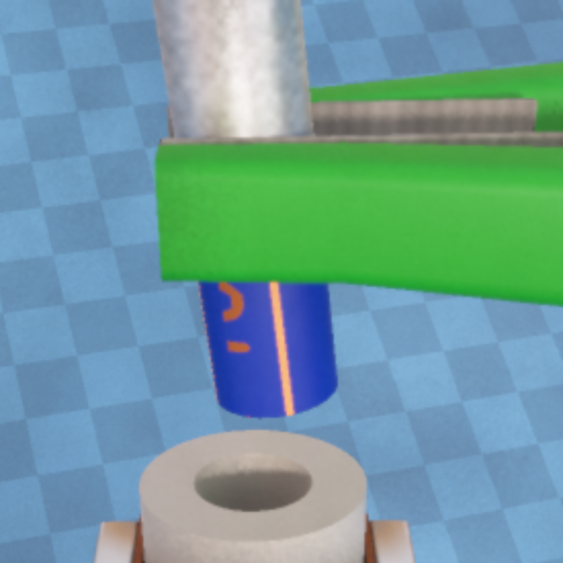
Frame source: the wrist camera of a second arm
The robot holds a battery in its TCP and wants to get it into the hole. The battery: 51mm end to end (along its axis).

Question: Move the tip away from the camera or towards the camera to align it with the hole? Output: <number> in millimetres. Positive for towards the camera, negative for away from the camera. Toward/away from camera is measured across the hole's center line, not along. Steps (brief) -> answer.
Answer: Tip at [277, 392], hole at [252, 481]
Gap along the axis ≈ 13.1 mm
Pushed straight in, it lands at [277, 490]
Its miss has a component of 9.0 px towards the camera
Scale that way ≈ 3.97 px/mm
Offset = 9.0 / 3.97 = 2.3 mm
Answer: -2.3
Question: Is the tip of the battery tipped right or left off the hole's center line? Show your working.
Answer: Tip at [277, 392]
30 mm back along its center line: [243, 127]
If it were straight, that would be at [276, 124]
The difference has a component of 33.1 px left
At about 9.73 px/mm, that's 33.1 / 9.73 = 3.4 mm
Its back end leans asin(3.4 / 30) = 7° that way, so its tip points right
Answer: right
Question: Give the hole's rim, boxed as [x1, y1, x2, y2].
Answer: [193, 453, 311, 511]
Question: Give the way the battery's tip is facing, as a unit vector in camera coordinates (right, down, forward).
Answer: [0.13, 0.83, 0.54]
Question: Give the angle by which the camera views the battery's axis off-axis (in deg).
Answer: 65°
